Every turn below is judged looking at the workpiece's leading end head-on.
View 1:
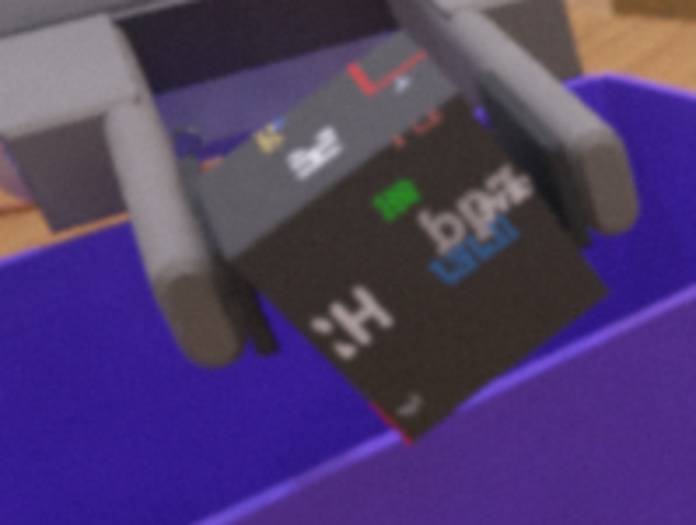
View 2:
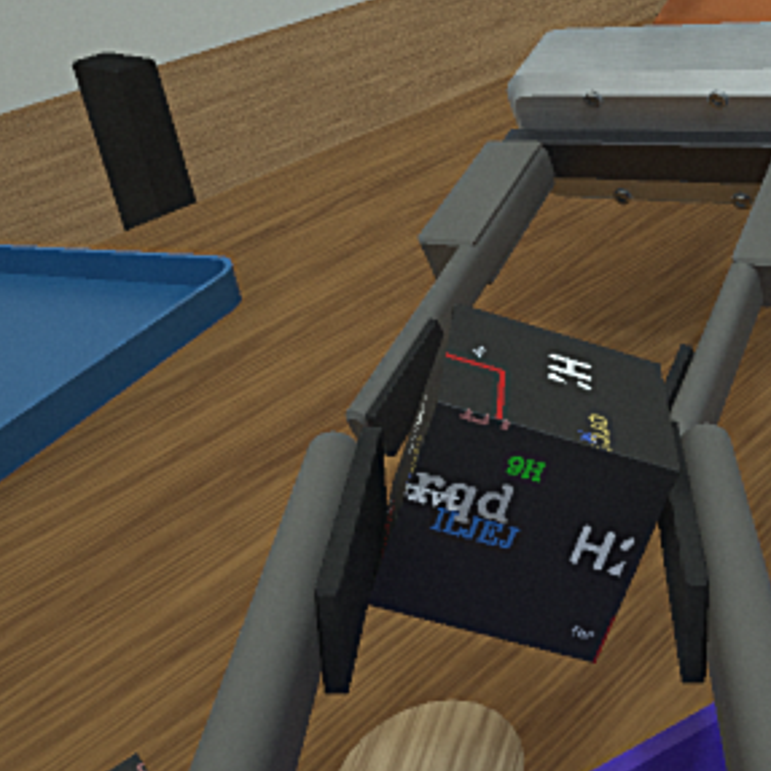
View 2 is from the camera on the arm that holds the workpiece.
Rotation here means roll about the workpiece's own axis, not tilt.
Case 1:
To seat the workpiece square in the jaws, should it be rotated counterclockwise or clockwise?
clockwise
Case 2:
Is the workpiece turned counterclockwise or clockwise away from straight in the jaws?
counterclockwise
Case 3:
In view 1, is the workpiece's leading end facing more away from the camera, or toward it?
toward
